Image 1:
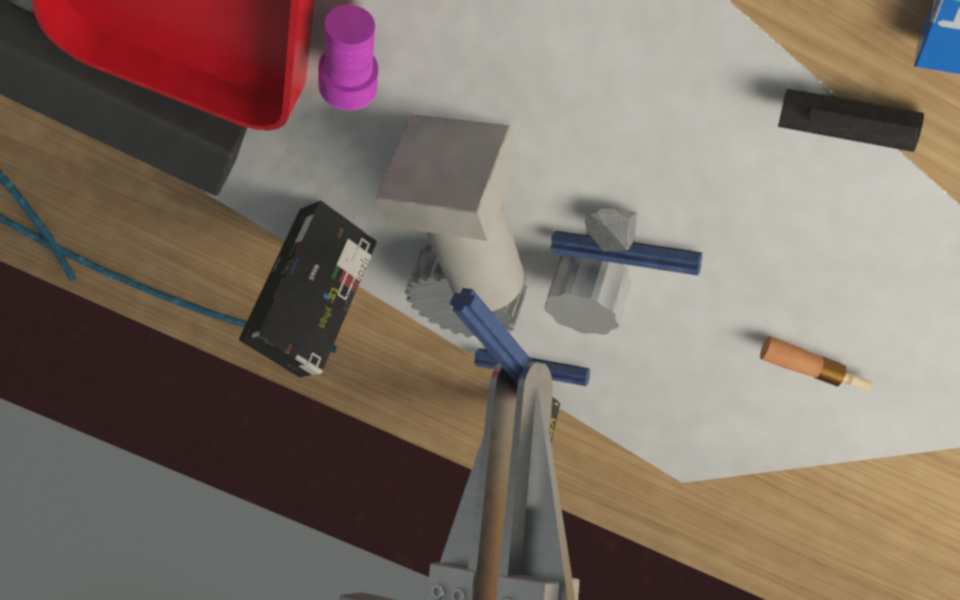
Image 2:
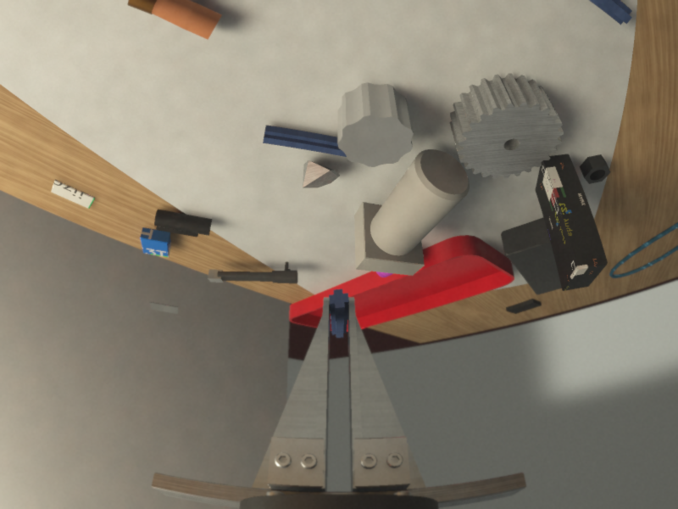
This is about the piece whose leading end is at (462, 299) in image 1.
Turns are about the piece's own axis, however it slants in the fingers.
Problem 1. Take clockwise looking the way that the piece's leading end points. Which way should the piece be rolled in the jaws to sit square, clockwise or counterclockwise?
clockwise
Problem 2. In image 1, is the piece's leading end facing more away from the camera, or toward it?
toward
